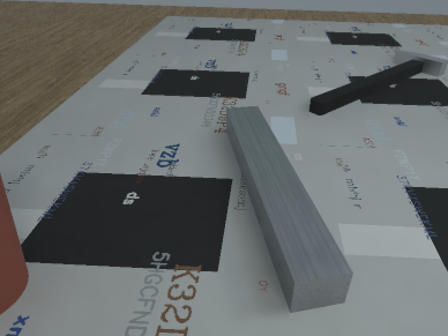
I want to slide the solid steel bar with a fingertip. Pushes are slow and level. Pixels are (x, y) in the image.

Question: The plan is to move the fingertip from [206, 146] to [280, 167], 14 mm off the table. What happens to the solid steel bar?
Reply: It slides, and turns clockwise by about 20° (seen from above).

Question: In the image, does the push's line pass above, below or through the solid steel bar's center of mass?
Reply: Above it

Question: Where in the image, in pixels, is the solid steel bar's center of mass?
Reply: [269, 179]

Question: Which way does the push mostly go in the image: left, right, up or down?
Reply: right
